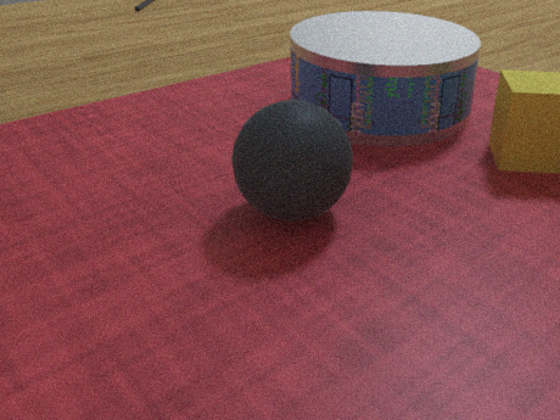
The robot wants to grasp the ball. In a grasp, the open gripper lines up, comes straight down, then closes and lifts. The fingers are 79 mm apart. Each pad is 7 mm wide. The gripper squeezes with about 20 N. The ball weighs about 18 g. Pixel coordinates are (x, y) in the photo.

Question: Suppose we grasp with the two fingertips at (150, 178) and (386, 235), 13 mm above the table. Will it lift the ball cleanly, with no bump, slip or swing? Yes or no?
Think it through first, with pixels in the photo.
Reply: Way in: clear.
The fingers overlap it by 17 mm from their tips.
They only catch its edge, so the first finger pushes it aside.
Answer: No
